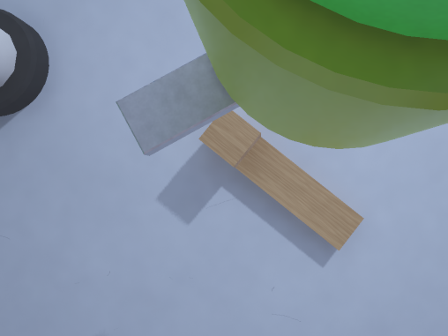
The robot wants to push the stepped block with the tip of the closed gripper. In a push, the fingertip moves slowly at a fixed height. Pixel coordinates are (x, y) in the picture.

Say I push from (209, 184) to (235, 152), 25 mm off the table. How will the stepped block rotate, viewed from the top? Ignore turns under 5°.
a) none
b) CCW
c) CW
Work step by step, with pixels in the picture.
In the picture, it goes mostly up.
The center of mass is at (266, 166).
The push's line passes left of the center of mass.
Pushing up, left of the center of mass, turns it clockwise.
Answer: c
